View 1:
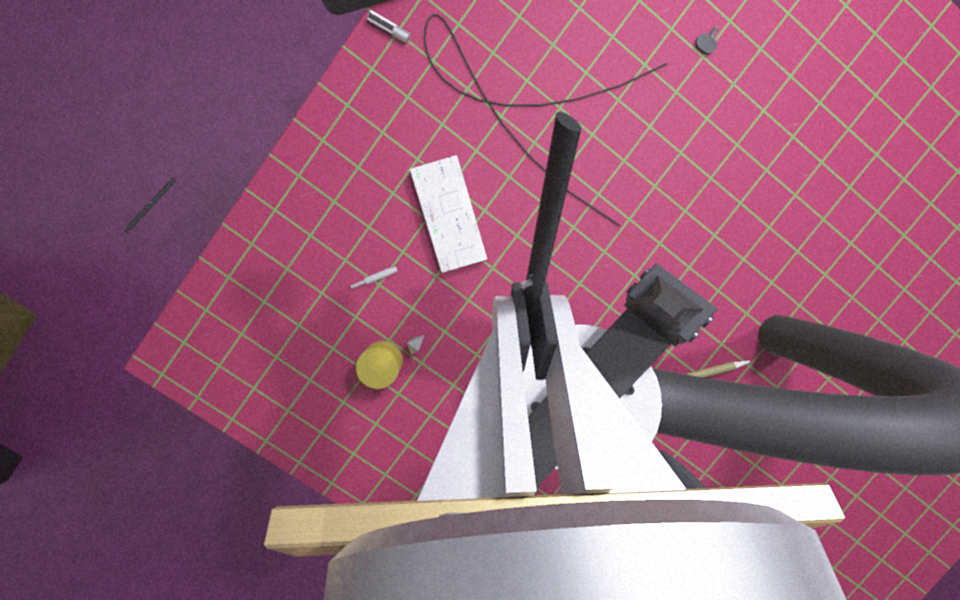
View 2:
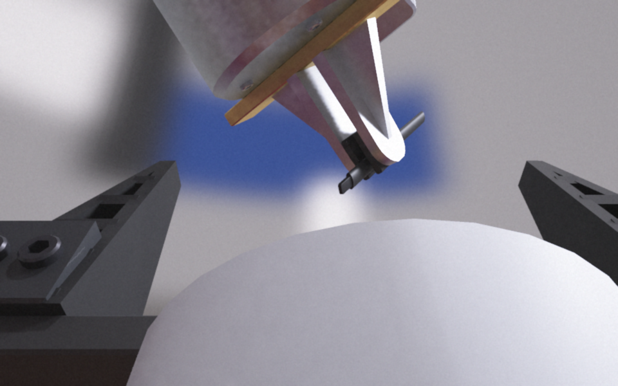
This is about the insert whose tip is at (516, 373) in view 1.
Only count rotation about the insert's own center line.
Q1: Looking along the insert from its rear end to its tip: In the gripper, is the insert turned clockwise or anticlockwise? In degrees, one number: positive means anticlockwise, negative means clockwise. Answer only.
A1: 25

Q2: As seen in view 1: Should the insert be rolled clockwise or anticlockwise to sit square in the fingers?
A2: Clockwise
